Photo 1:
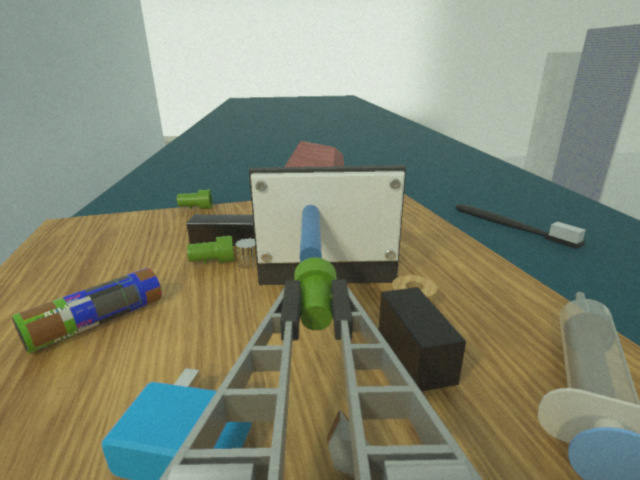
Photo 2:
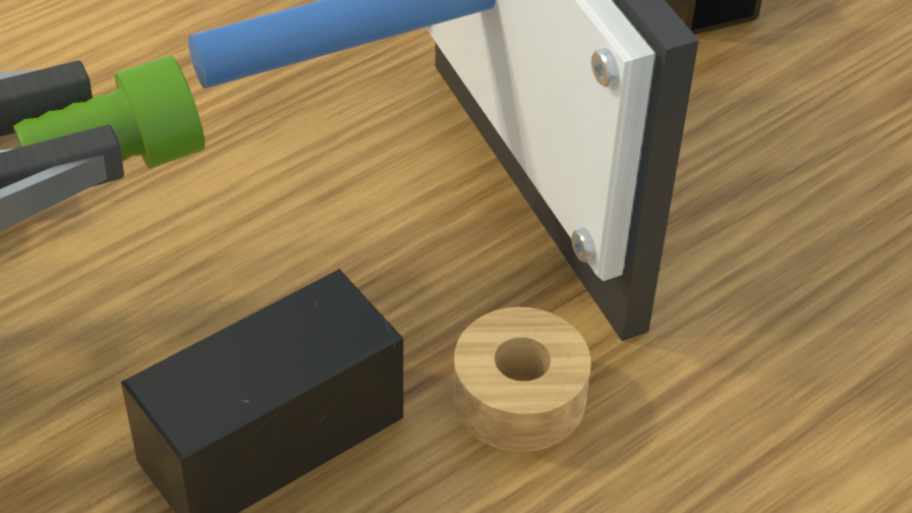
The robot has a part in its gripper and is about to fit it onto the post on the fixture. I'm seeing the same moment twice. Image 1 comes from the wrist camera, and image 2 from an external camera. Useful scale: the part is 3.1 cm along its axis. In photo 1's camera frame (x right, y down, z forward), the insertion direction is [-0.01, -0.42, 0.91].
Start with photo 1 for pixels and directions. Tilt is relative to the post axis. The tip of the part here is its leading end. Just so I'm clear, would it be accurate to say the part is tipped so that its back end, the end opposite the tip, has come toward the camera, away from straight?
No
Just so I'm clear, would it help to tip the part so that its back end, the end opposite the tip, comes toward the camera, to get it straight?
Yes
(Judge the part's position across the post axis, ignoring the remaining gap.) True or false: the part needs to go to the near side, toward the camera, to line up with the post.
True
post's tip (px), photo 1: (310, 257)
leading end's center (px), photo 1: (315, 275)
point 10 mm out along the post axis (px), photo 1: (310, 267)
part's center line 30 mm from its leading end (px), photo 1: (316, 316)
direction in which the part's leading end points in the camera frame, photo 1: [-0.02, -0.48, 0.88]
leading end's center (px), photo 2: (187, 102)
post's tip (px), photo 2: (197, 62)
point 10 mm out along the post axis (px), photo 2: (145, 76)
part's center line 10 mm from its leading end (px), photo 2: (136, 119)
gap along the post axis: 3.3 mm
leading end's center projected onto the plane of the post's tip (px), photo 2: (204, 98)
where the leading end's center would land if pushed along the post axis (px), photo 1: (315, 271)
